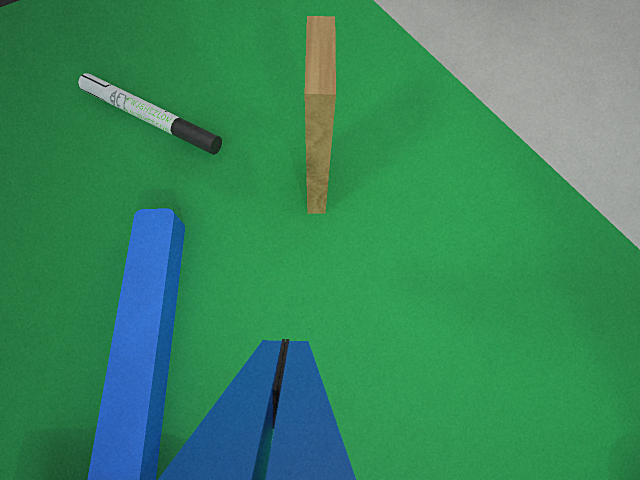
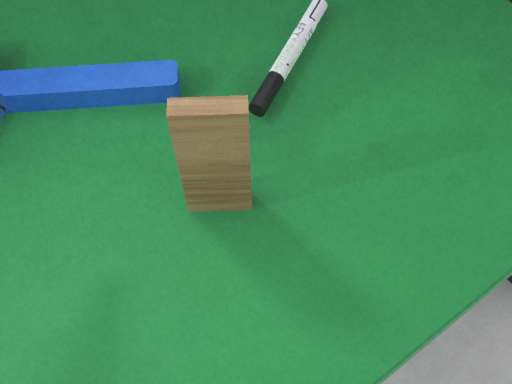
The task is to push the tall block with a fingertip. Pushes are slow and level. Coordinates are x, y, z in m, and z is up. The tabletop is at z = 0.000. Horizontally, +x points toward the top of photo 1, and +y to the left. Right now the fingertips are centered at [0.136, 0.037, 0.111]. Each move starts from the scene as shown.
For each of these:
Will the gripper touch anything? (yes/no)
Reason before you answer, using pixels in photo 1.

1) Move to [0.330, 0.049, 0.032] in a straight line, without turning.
Path of the gripper's tip: [285, 355] to [286, 106]
Height above the table: 0.111 m to 0.032 m
After 0.132 m, a finger hits the tall block at [305, 146].
Answer: yes

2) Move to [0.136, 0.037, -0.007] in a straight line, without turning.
Path of the gripper's tip: [285, 355] to [297, 362]
Height above the table: 0.111 m to -0.007 m
After 0.108 m, a finger hits the table at [294, 371].
Answer: yes
